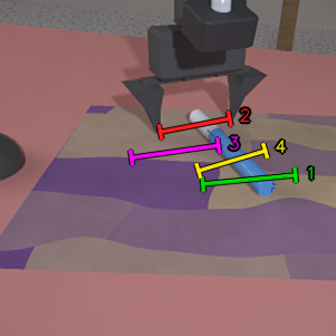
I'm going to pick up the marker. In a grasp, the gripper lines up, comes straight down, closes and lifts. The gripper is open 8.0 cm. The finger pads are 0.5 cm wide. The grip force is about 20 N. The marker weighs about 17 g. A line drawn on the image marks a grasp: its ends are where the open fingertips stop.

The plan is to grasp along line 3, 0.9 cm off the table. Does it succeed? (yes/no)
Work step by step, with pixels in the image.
Open fingertips: (131, 157) and (218, 145)
Way in: a finger hits the marker at (221, 137).
Answer: no
